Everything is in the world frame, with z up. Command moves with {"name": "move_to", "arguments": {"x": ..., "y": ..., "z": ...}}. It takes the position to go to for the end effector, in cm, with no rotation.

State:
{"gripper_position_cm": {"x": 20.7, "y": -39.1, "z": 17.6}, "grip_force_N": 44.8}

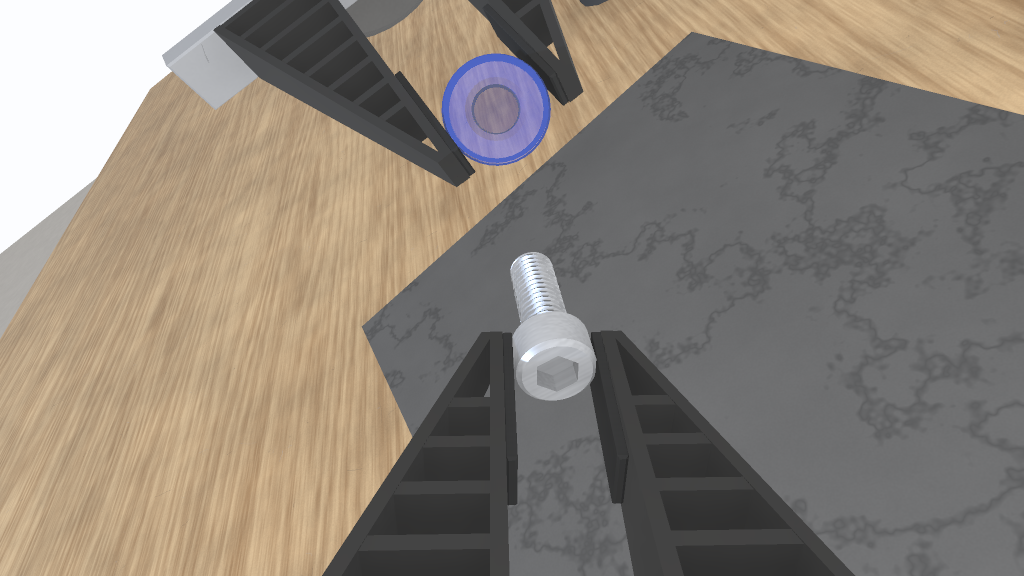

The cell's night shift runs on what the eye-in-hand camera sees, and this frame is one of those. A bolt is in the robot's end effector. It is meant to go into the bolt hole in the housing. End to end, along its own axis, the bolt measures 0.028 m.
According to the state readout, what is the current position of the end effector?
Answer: {"x": 20.7, "y": -39.1, "z": 17.6}

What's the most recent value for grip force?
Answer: 44.8 N
